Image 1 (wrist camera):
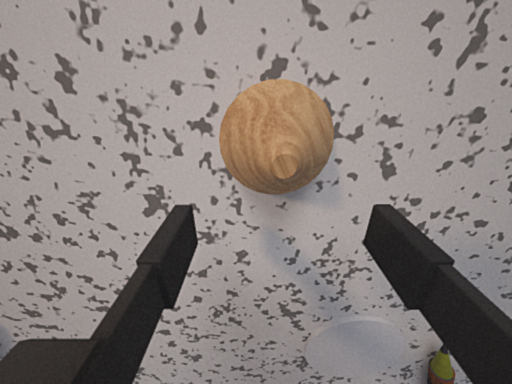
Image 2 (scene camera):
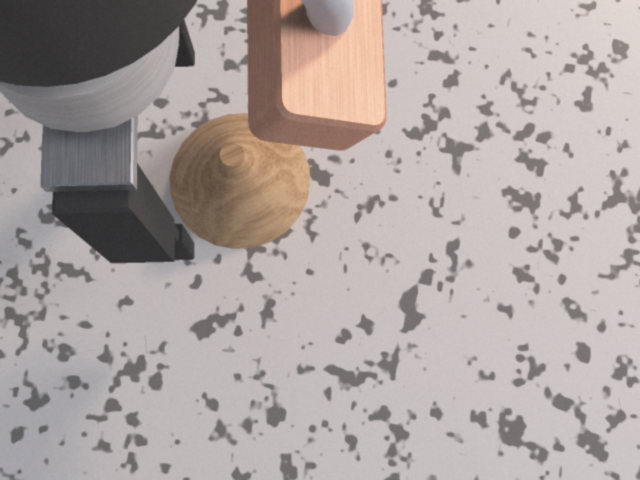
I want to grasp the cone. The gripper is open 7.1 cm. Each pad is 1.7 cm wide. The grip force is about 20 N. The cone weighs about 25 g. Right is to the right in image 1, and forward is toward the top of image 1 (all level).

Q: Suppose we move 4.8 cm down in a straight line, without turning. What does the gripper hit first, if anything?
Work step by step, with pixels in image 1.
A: Path of the gripper's tip: [281, 225] to [273, 180]
Height above the table: 4.0 cm to -0.8 cm
After 4.0 cm, a finger hits the table at [338, 170].
Answer: The table
